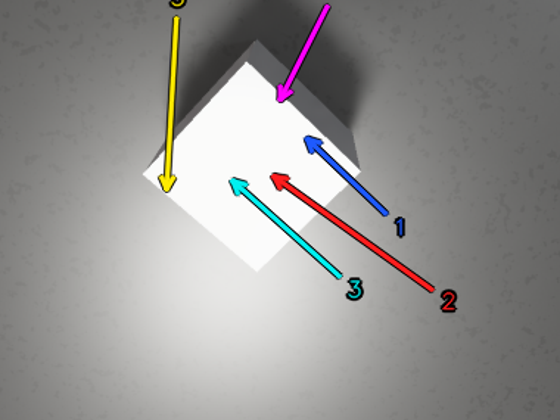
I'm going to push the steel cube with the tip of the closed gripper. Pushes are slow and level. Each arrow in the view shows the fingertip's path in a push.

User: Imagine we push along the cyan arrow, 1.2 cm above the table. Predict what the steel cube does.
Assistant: It slides, and turns clockwise by about 35° (seen from above).
